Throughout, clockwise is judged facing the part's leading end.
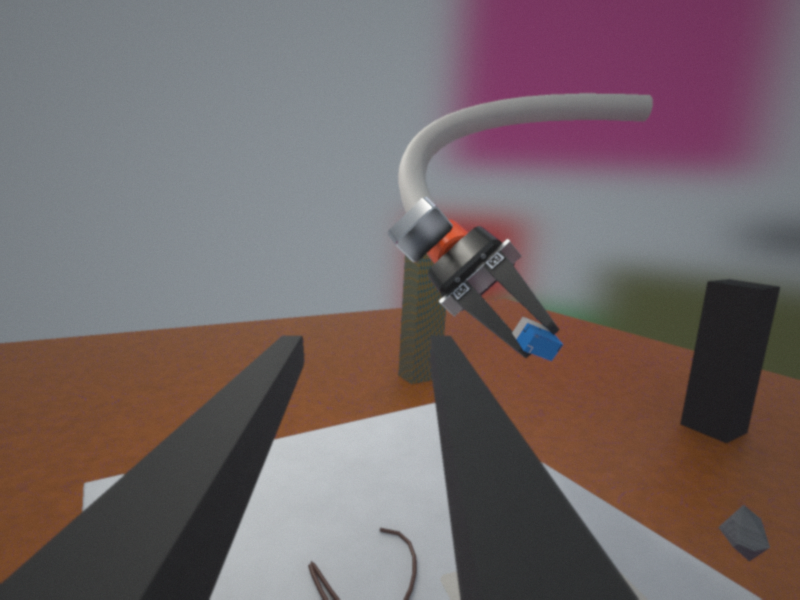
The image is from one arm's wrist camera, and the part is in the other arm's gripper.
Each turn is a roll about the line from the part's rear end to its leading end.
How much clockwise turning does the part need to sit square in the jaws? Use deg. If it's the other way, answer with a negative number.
22

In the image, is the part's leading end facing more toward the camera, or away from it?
Toward

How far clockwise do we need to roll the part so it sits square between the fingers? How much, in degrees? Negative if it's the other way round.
22
